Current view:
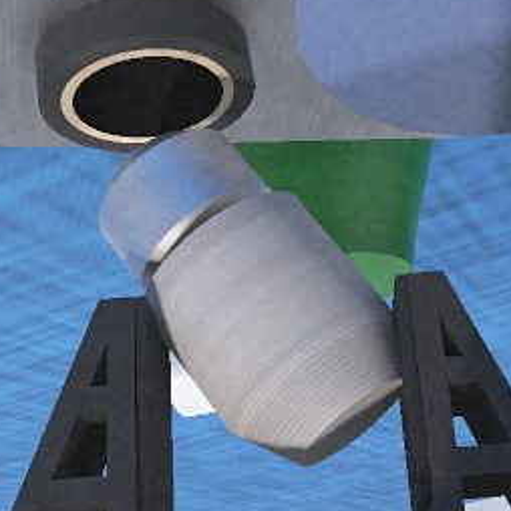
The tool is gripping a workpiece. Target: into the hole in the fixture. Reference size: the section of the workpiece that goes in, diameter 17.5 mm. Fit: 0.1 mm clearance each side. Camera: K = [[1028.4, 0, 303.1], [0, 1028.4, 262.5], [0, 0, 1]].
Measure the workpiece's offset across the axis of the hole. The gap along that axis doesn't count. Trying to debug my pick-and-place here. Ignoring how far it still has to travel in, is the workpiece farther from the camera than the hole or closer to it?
Closer

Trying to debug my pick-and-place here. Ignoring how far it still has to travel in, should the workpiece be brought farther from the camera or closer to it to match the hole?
Farther

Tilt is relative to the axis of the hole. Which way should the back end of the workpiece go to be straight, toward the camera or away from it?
Away from the camera, by 5.9°.

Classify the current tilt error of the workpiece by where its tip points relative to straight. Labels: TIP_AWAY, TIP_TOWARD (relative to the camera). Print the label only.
TIP_AWAY

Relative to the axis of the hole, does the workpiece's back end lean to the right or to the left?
Right

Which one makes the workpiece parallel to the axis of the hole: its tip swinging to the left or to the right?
Right

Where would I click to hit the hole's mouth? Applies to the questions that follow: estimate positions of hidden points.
x=148, y=99

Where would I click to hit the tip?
x=153, y=171

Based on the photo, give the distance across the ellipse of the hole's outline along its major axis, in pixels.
151

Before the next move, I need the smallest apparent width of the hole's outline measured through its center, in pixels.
81

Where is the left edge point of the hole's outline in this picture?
x=72, y=107

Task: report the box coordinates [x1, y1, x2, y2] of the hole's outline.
[72, 56, 223, 137]

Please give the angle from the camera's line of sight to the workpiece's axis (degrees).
60.0

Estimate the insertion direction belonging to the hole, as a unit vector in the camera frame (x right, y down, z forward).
[-0.17, -0.91, 0.37]

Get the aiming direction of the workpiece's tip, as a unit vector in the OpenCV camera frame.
[-0.60, -0.72, 0.36]

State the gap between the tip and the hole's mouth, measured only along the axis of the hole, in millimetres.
10.7

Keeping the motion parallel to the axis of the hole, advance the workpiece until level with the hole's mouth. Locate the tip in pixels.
x=143, y=90

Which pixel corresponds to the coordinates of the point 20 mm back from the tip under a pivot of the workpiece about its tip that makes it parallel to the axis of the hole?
x=175, y=337
